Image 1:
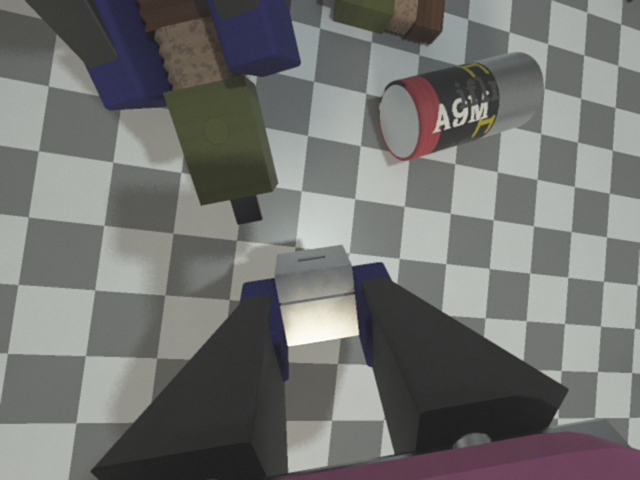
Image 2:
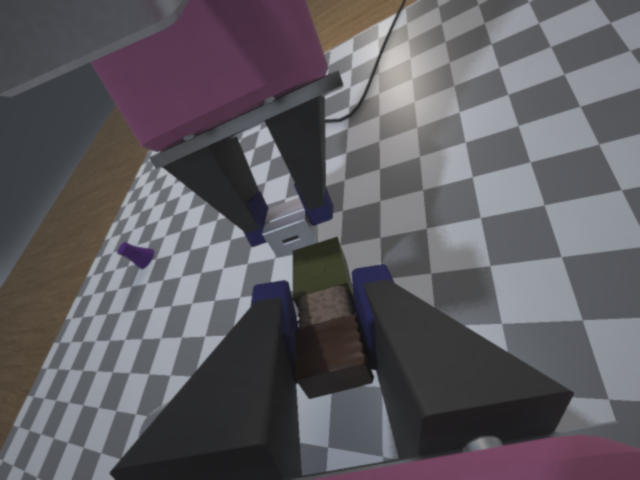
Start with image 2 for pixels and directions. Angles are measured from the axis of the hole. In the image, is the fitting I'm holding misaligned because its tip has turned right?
No
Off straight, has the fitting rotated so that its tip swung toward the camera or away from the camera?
Away from the camera
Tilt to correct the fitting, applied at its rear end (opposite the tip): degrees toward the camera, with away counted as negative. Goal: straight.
-1.7°
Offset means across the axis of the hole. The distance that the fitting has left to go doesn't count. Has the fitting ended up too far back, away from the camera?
No
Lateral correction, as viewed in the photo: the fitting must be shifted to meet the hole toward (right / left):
Left
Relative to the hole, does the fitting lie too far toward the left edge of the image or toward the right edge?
It lies too far toward the right edge.
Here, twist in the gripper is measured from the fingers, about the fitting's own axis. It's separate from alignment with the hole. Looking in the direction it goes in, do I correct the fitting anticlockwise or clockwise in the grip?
clockwise
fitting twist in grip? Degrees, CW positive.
-11.6°
